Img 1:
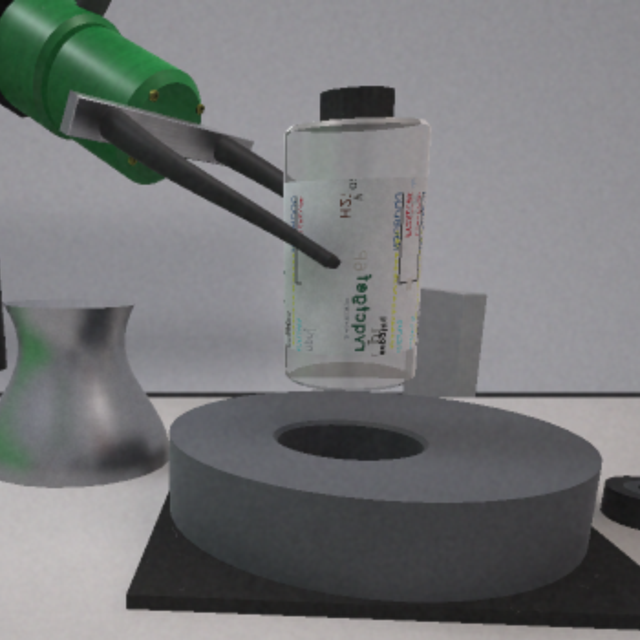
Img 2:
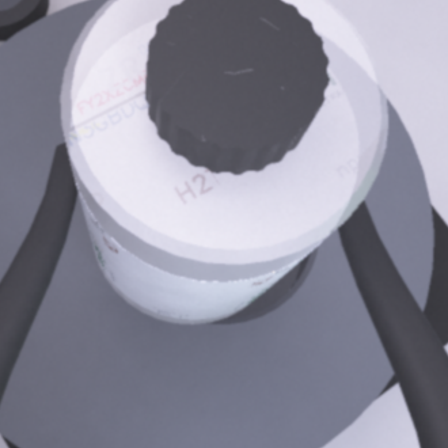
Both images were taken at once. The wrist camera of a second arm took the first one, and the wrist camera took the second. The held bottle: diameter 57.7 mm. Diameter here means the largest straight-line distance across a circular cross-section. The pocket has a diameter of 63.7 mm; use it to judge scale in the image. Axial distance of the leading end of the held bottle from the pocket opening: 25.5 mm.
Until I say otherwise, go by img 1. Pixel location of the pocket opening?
(349, 437)
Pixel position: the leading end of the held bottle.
(348, 375)
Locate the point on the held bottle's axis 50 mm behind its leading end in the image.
(352, 260)
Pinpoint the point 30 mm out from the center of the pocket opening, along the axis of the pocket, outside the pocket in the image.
(354, 370)
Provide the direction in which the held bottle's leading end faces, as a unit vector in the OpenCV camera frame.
[0.03, 0.94, 0.34]
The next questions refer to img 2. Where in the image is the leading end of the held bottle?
(188, 231)
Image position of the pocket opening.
(221, 226)
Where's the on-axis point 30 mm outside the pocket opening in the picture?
(223, 204)
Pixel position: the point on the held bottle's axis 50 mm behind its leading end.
(202, 183)
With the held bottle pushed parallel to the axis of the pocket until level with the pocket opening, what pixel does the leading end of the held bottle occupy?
(189, 247)
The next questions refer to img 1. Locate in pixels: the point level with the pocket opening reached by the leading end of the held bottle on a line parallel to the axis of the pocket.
(345, 430)
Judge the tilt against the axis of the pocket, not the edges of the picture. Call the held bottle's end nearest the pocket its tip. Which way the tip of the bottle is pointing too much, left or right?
It points too much to the right.
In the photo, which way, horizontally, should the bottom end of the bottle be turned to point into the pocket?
Left
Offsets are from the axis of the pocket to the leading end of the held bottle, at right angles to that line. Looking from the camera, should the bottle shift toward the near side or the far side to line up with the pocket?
Near side
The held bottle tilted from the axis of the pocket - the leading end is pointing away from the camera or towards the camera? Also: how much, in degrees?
Away, 5 degrees
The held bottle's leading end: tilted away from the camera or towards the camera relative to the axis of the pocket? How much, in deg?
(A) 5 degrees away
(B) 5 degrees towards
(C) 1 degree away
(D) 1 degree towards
A
